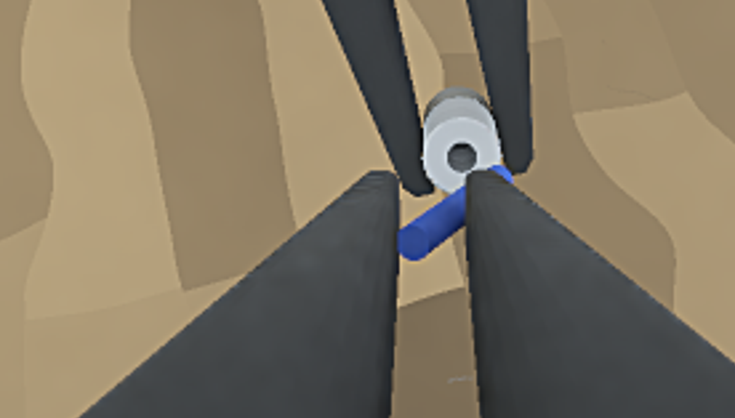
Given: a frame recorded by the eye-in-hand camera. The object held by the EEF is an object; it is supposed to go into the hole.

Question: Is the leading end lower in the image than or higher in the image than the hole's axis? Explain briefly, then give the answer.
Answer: Leading end at [498, 179], hole at [462, 157]
Gap along the axis ≈ 9.5 mm
Pushed straight in, it lands at [494, 161]
Its miss has a component of 4.4 px toward the bottom of the picture
Scale that way ≈ 6.86 px/mm
Offset = 4.4 / 6.86 = 0.6 mm
Final answer: lower
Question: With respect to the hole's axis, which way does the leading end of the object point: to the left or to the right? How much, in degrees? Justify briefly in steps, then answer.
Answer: Leading end at [498, 179]
30 mm back along its center line: [418, 238]
If it were straight, that would be at [512, 250]
The difference has a component of 93.9 px to the left
At about 8.66 px/mm, that's 93.9 / 8.66 = 10.8 mm
Its rear end leans asin(10.8 / 30) = 21° that way, so its leading end points to the right
Final answer: 21 degrees right
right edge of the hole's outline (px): [477, 157]
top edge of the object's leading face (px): [498, 164]
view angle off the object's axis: 23 degrees
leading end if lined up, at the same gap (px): [463, 175]
